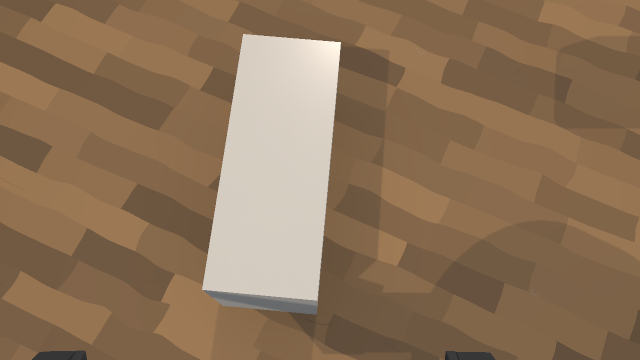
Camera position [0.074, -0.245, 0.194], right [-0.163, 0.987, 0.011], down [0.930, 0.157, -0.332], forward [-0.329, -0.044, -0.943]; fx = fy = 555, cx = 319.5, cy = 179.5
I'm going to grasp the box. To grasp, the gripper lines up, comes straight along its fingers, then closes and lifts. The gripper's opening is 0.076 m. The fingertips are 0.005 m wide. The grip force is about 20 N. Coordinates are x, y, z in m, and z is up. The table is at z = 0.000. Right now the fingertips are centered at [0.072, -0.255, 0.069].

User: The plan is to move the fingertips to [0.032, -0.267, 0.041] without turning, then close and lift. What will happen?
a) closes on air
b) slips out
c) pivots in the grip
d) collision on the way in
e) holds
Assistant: a

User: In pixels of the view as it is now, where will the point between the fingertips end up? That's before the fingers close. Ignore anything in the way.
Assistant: [260, 210]

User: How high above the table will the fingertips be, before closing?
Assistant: 0.041 m
